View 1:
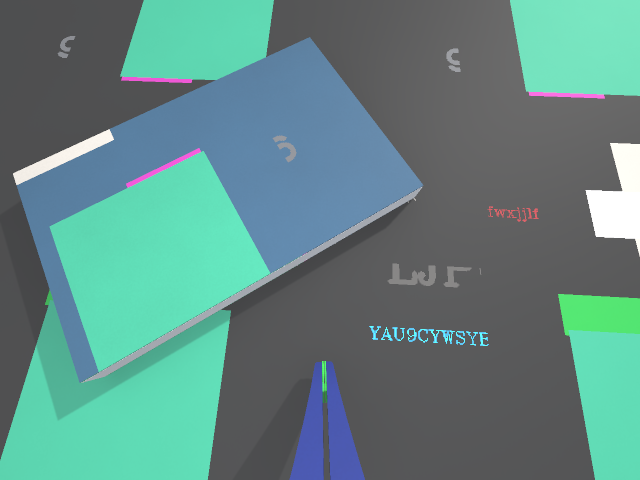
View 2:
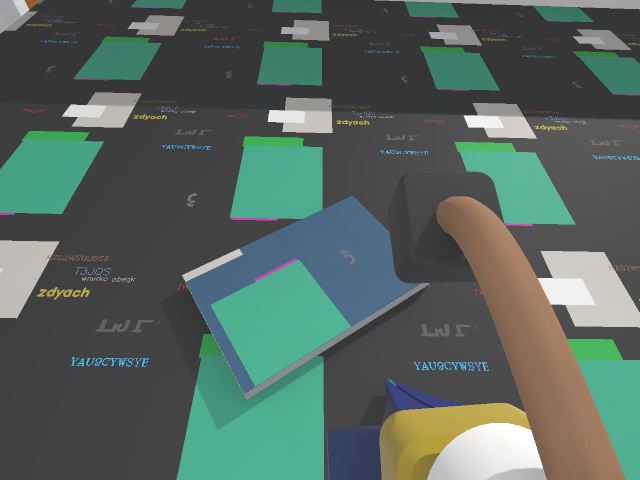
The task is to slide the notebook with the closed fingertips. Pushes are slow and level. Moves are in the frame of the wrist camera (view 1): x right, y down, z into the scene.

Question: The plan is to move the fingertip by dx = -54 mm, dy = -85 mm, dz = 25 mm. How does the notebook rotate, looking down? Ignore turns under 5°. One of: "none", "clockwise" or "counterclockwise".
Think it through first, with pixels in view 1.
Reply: The push goes from [324, 366] to [210, 165].
In view 1, it goes mostly up.
The center of mass is at [220, 186].
The push's line passes through the center of mass.
Pushing up, through the center of mass, slides it with almost no turn.
Answer: none
